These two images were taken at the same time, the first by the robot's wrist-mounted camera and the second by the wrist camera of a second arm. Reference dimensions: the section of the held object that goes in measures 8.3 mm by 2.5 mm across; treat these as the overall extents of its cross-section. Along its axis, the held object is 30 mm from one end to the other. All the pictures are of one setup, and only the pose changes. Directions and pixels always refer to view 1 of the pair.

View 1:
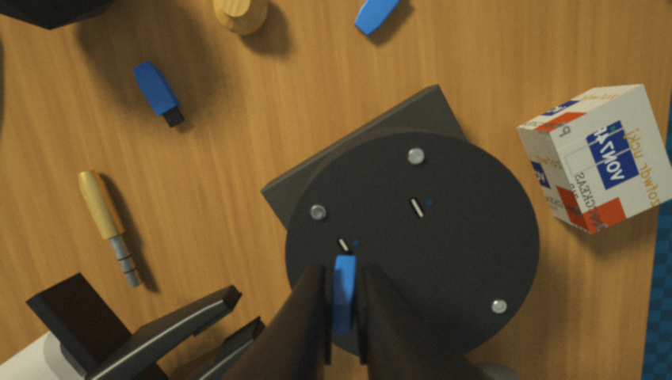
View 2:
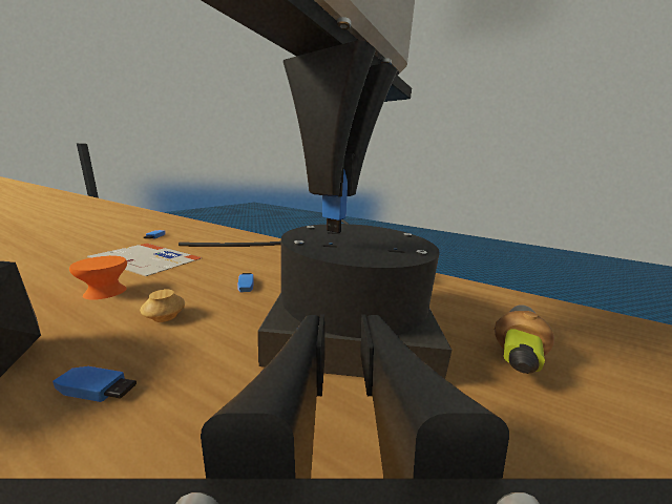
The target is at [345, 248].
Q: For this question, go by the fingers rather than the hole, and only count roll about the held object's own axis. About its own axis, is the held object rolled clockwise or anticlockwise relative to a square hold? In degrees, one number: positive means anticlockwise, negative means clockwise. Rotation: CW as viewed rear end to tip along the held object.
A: 0
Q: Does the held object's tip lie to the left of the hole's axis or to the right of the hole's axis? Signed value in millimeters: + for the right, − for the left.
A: 0.8
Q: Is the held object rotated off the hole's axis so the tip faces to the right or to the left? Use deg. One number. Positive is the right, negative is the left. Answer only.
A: 3

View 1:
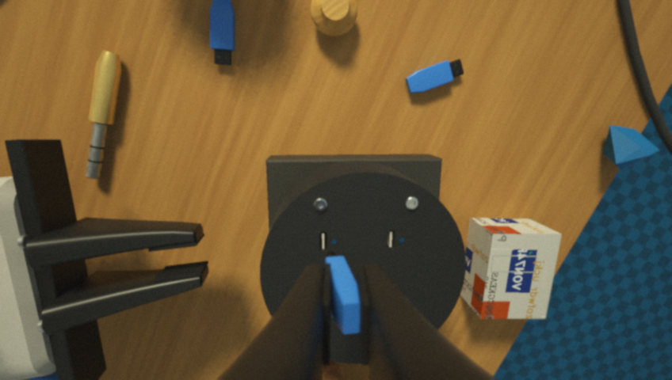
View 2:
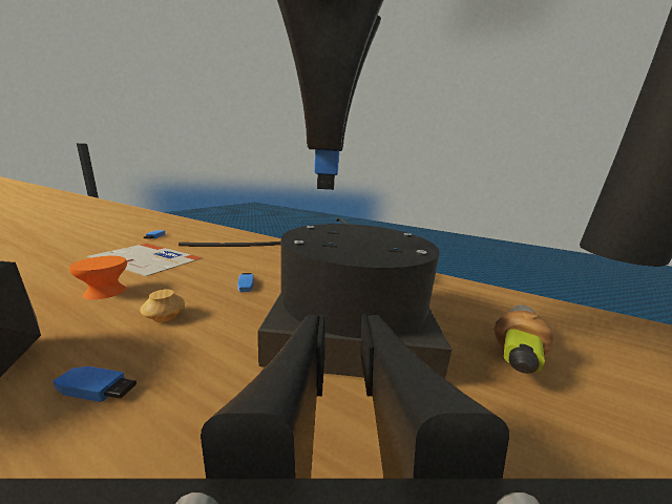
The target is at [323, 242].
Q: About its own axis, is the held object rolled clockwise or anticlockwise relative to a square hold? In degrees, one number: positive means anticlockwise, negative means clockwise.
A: 0
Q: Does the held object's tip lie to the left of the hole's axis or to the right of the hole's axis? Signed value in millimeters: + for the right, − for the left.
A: 2.0
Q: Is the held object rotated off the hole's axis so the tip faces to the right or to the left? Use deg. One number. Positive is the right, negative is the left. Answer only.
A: -6

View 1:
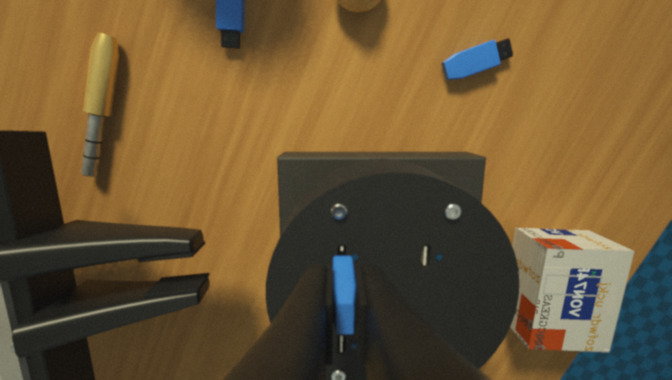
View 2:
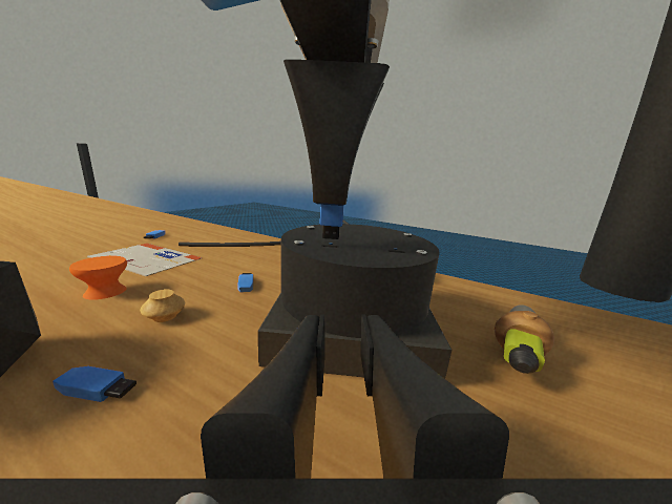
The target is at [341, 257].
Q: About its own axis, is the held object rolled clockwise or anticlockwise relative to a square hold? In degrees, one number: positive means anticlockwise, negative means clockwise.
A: 0
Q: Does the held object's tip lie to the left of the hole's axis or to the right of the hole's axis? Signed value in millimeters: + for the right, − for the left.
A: 0.0
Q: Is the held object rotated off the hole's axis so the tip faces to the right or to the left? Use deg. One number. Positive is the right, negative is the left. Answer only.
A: 0

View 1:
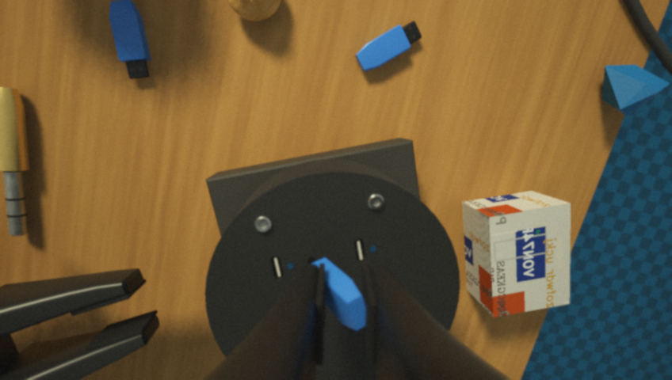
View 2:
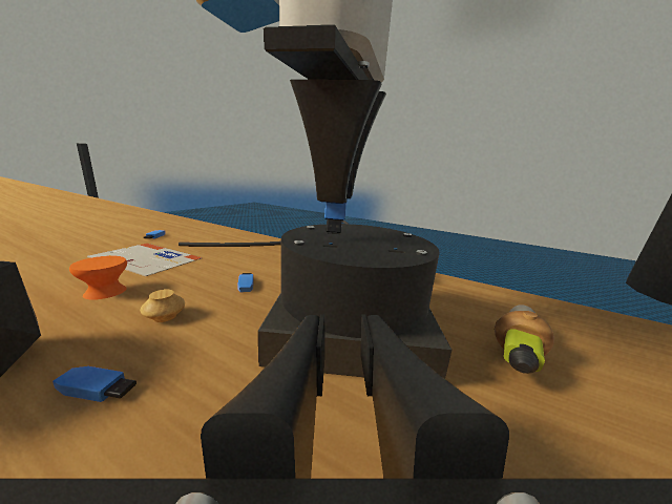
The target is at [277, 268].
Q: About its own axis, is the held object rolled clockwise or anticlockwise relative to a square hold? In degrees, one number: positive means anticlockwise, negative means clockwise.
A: 16
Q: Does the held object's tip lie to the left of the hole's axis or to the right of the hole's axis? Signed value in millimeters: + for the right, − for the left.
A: 11.5
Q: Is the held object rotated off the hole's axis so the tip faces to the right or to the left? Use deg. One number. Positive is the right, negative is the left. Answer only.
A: -19

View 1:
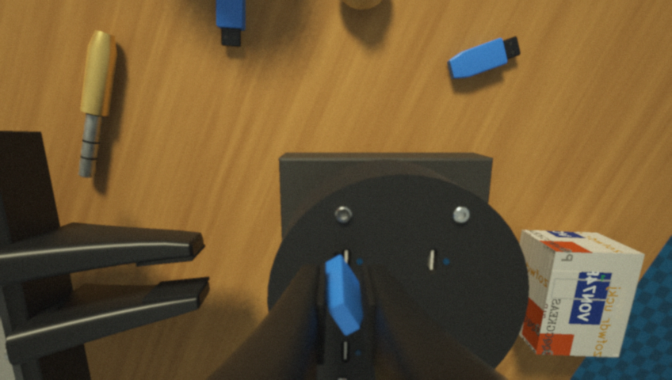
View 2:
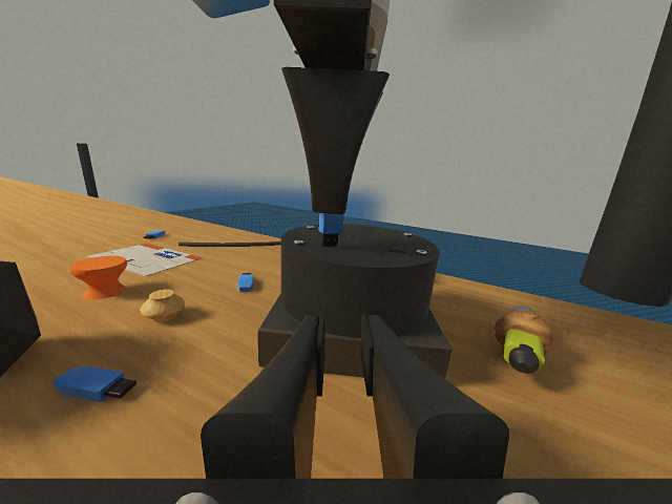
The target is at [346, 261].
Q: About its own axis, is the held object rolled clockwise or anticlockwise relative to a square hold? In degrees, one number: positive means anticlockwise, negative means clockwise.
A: 31
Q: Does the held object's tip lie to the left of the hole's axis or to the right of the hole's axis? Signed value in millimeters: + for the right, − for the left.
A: -1.4
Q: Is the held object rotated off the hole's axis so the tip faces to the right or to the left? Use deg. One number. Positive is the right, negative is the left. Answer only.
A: 0
